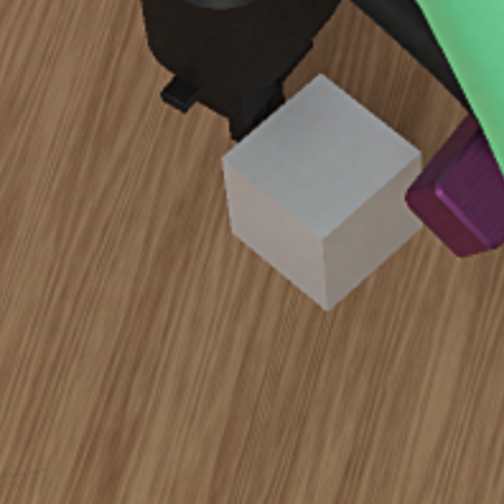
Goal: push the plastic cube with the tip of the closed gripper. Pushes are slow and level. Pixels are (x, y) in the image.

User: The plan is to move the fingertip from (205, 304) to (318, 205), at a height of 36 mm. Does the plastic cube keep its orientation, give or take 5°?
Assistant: No
